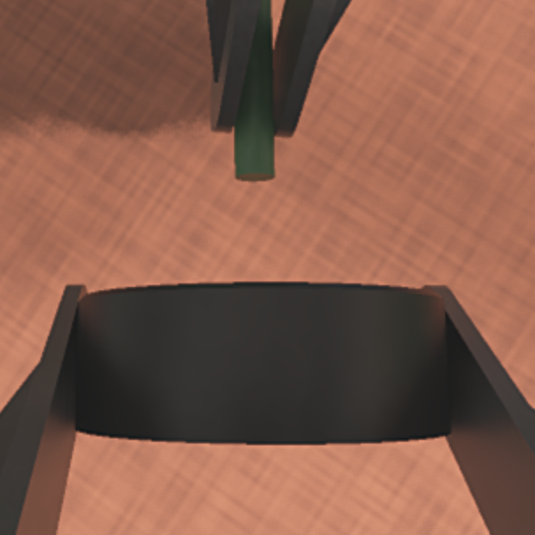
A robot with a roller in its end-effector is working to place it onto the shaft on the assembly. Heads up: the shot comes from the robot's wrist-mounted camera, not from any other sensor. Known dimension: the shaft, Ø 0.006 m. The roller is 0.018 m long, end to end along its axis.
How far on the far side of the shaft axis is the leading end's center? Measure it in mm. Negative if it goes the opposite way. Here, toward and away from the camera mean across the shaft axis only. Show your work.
Leading end at [257, 298], shaft at [254, 177]
Gap along the axis ≈ 17.9 mm
Pushed straight on, it lands at [256, 177]
Its miss has a component of 0.2 px closer to the camera
Scale that way ≈ 1.42 px/mm
Offset = 0.2 / 1.42 = 0.1 mm
Final answer: -0.1
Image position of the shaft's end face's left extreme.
[234, 177]
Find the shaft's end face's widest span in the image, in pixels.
40
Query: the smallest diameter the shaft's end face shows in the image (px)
8
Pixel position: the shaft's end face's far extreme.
[254, 181]
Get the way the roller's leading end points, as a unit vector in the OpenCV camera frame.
[0.00, -0.98, 0.18]
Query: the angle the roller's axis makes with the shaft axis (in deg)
0
